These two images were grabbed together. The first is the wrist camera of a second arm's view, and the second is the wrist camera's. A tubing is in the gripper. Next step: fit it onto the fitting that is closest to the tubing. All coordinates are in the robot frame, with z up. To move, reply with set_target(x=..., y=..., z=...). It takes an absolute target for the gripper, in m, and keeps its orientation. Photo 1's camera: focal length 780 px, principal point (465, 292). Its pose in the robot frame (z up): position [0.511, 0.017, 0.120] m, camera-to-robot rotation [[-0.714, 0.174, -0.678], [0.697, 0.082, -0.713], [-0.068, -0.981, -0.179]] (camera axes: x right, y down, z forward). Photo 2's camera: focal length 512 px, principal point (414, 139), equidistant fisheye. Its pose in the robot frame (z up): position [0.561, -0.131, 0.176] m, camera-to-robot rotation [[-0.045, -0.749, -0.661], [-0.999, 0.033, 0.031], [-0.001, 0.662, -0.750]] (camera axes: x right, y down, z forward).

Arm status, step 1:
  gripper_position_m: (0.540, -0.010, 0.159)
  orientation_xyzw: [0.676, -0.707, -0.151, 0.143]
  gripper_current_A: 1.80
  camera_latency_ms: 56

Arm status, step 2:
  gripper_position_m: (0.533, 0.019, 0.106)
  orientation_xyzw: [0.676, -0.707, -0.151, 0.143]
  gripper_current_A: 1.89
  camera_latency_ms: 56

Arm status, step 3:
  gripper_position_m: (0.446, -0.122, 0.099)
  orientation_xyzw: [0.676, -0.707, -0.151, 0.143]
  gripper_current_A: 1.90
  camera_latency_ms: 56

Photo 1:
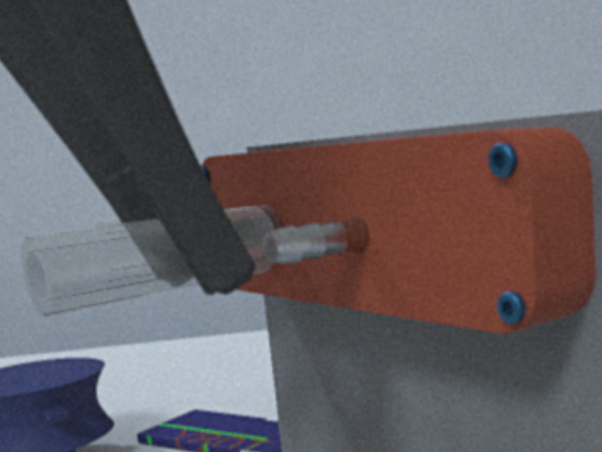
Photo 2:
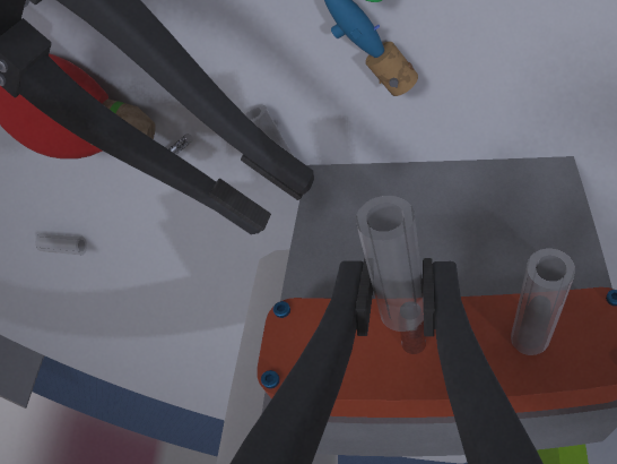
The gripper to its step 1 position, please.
set_target(x=0.540, y=-0.010, z=0.159)

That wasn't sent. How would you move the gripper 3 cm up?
set_target(x=0.446, y=-0.122, z=0.129)

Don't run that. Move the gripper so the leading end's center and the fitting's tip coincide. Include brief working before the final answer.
Now at (0.446, -0.122, 0.099)
Move by (-0.003, -0.002, -0.002)
x: 0.446 - 0.003 = 0.443
y: -0.122 - 0.002 = -0.124
z: 0.099 - 0.002 = 0.097
So: set_target(x=0.443, y=-0.124, z=0.097)

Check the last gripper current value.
1.90 A
